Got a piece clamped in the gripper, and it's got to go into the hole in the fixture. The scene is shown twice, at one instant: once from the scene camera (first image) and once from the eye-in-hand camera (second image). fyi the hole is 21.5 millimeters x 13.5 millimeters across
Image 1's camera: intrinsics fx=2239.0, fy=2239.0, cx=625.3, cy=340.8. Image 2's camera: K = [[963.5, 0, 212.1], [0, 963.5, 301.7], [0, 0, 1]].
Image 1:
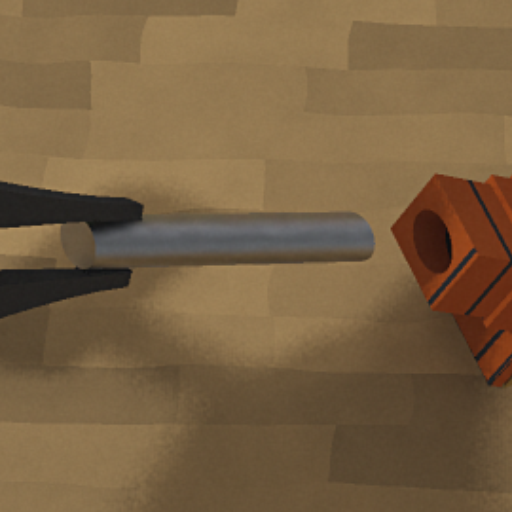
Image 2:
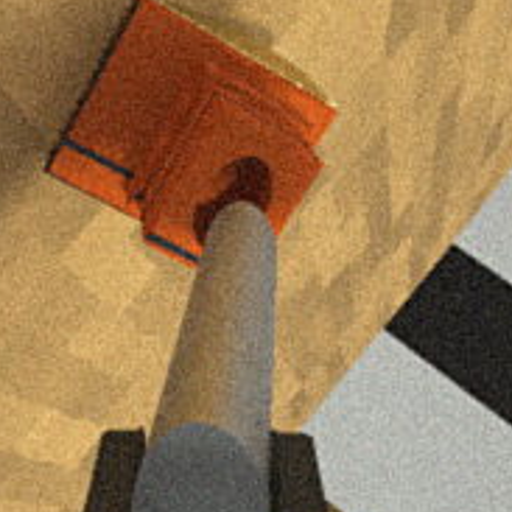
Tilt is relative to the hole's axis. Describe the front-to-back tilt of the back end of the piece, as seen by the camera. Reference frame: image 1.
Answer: Leaning away from the camera
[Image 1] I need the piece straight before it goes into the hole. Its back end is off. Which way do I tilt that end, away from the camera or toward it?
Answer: Toward the camera.
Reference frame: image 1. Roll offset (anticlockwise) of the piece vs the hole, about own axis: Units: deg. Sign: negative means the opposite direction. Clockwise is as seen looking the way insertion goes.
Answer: +30
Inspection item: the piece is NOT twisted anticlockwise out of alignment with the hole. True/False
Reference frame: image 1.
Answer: False
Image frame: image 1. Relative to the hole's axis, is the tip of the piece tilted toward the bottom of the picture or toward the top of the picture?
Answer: Up
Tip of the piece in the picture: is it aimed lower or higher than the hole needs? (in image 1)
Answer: higher
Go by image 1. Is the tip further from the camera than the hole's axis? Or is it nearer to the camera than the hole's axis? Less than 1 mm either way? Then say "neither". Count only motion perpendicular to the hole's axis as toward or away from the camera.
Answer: neither
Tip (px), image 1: (354, 236)
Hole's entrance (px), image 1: (432, 241)
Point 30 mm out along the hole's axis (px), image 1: (350, 227)
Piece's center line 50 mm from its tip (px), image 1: (189, 239)
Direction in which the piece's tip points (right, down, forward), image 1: [0.78, -0.05, 0.62]
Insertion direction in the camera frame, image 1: [0.68, 0.09, 0.73]
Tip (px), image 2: (240, 260)
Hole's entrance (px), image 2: (232, 205)
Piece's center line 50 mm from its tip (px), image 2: (221, 382)
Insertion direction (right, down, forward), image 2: [-0.10, -0.43, 0.90]
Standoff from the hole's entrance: 27.8 mm
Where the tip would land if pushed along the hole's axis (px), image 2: (222, 205)
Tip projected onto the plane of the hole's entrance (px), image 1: (430, 248)
